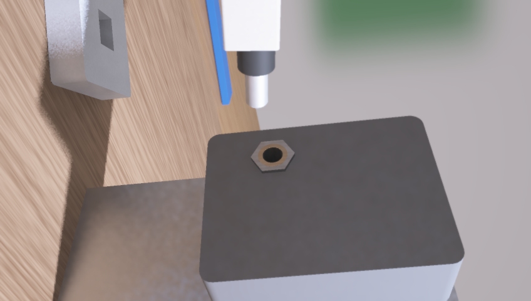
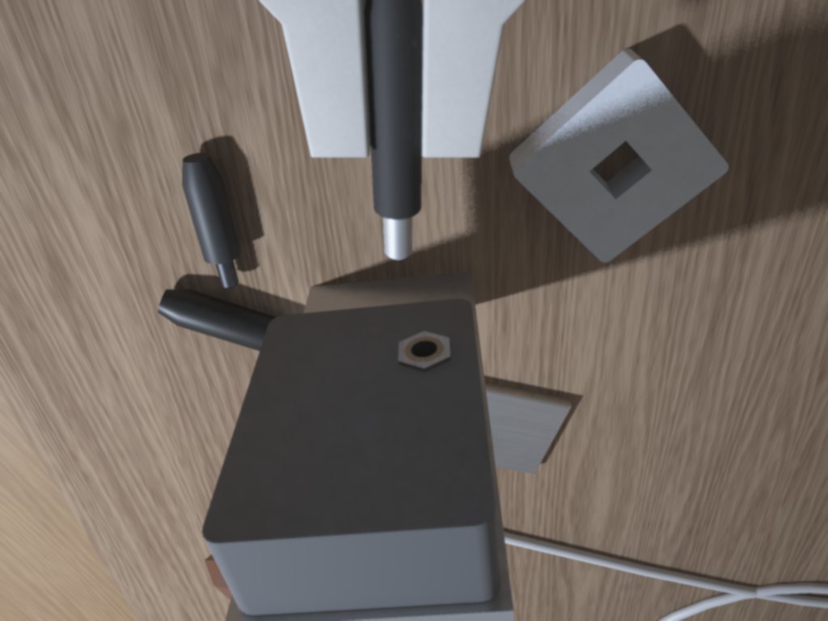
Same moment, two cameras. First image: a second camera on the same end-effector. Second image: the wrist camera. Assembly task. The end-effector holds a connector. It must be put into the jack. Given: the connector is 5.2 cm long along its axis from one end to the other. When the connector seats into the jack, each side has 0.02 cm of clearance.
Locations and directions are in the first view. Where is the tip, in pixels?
(256, 103)
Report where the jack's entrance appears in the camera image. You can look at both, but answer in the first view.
(272, 154)
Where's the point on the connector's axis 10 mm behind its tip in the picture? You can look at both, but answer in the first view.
(256, 69)
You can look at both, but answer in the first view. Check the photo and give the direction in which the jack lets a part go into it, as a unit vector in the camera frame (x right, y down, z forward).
[0.11, 0.65, 0.75]
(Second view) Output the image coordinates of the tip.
(398, 253)
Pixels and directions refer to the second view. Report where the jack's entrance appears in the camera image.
(424, 349)
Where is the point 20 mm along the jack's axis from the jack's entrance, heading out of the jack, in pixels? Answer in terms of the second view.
(413, 270)
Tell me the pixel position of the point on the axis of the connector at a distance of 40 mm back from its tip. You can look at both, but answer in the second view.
(394, 47)
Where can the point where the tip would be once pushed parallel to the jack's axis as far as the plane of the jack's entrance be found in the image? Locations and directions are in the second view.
(412, 345)
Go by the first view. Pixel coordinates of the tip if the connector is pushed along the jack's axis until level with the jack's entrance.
(267, 162)
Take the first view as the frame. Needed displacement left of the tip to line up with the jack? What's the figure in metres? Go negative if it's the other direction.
-0.0019
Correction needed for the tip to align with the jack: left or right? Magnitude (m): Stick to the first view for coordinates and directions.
right, 0.0019 m
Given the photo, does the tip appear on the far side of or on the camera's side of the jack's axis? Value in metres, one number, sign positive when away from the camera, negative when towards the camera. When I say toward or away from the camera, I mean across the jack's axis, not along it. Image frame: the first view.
-0.0024
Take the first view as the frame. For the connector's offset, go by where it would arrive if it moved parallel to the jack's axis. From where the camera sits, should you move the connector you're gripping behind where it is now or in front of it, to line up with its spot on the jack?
Behind
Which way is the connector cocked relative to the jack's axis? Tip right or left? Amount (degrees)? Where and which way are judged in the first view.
left, 7°
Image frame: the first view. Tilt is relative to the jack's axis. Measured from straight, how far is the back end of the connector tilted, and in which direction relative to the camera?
6°, away from the camera
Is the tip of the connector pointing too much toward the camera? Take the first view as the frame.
Yes
